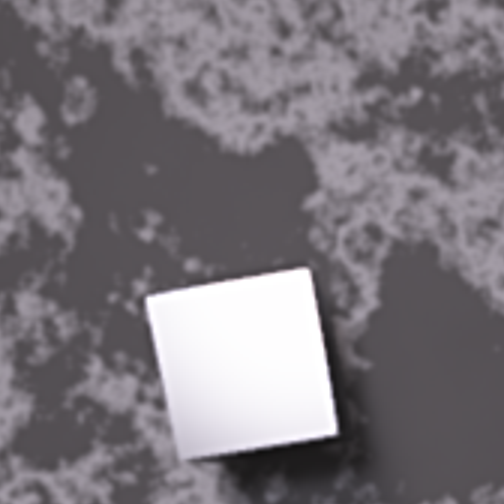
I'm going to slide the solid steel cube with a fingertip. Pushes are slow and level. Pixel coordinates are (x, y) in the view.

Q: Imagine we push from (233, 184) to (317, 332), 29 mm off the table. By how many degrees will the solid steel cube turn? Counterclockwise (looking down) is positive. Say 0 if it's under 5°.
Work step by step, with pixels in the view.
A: In the view, it goes mostly down.
The center of mass is at (258, 374). Projected to the push's height, it's at (250, 370).
The push's line passes right of the center of mass.
Pushing down, right of the center of mass, turns it clockwise.
Answer: -27
